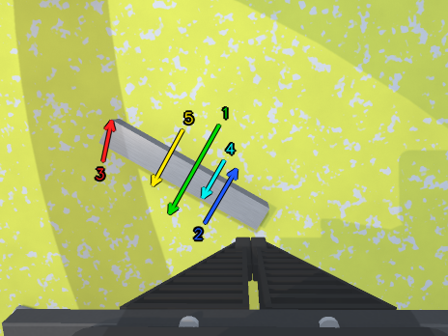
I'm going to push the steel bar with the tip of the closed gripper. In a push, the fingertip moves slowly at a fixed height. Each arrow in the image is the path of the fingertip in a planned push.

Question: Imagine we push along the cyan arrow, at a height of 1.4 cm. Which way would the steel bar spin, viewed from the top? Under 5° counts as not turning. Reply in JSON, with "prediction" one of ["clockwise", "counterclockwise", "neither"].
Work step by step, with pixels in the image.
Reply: The push goes from (223, 161) to (203, 196).
In the image, it goes mostly down.
The center of mass is at (187, 174).
The push's line passes right of the center of mass.
Pushing down, right of the center of mass, turns it clockwise.
Answer: {"prediction": "clockwise"}
